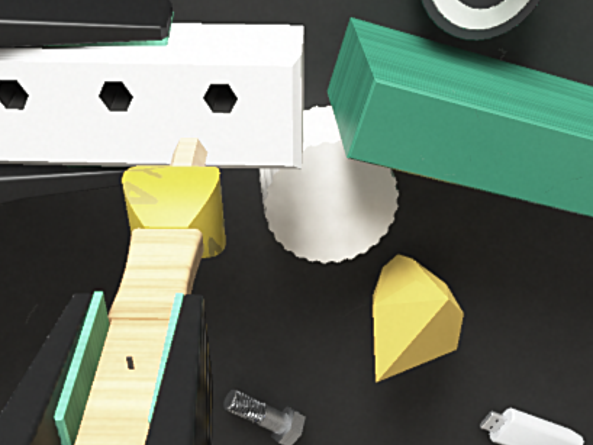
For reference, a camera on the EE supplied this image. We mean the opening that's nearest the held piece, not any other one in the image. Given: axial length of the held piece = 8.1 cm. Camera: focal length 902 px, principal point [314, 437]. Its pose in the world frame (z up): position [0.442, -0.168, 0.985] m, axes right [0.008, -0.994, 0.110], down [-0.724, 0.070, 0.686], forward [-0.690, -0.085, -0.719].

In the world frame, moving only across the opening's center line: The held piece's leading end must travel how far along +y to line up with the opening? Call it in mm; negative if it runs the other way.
-3
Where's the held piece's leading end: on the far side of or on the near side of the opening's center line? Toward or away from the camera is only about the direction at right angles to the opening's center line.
Near side
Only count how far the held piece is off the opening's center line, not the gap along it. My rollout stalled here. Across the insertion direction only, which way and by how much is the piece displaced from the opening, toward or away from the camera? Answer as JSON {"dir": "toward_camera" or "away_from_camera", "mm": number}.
{"dir": "toward_camera", "mm": 1}
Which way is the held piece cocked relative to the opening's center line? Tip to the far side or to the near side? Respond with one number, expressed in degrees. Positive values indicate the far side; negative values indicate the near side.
0
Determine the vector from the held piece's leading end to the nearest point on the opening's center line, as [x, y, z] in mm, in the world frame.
[-2.1, -2.8, 0.3]
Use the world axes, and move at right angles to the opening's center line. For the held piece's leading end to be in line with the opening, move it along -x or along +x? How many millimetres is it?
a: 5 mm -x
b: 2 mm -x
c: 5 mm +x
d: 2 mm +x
b
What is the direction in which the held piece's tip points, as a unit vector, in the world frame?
[0.03, -0.13, -0.99]
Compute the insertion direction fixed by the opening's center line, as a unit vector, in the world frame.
[0.03, -0.13, -0.99]
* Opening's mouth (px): [220, 98]
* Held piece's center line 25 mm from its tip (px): [172, 224]
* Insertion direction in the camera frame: [0.02, -0.71, 0.70]
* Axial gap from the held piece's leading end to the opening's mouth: 27 mm
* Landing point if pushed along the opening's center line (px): [206, 88]
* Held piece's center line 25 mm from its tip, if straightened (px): [172, 224]
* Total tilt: 0°
